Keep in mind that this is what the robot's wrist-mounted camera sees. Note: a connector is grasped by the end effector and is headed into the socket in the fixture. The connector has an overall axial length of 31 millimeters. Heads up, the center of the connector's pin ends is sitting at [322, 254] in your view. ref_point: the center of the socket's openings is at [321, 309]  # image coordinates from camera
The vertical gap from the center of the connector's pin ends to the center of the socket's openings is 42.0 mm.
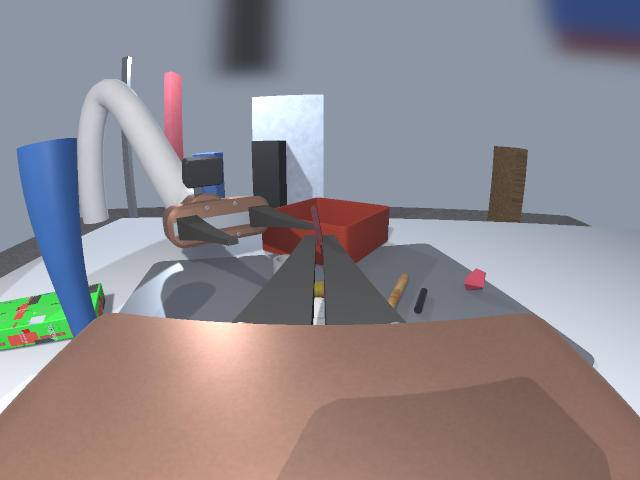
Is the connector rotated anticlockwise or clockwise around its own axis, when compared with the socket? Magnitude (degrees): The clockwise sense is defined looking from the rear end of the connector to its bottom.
Can't tell exactly from this view: somewhere between 28° clockwise and 20° anticlockwise. I'd look again from closer, or from another side.
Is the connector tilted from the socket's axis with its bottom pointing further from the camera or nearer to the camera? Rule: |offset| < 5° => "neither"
neither
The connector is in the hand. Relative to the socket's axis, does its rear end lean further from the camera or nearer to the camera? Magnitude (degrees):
1° nearer
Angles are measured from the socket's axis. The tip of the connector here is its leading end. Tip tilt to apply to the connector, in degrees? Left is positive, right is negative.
+10°
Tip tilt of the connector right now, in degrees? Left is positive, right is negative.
-10°
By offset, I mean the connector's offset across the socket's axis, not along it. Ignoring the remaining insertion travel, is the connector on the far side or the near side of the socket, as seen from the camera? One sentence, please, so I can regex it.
It is on the near side.
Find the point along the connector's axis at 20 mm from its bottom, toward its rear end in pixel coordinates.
[316, 223]
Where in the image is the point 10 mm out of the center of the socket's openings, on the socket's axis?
[321, 296]
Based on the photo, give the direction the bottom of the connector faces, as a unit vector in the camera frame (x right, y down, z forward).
[0.17, 0.93, 0.31]
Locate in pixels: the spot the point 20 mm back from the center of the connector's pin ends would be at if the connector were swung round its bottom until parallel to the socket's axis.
[322, 223]
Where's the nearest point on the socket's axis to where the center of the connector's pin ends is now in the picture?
[321, 252]
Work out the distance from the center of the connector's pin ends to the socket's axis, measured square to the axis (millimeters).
2.6
